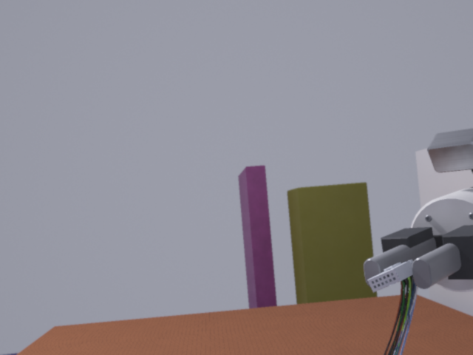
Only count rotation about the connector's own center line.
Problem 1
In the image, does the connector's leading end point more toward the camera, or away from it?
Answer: toward
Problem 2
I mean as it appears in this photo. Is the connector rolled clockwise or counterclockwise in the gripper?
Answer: counterclockwise
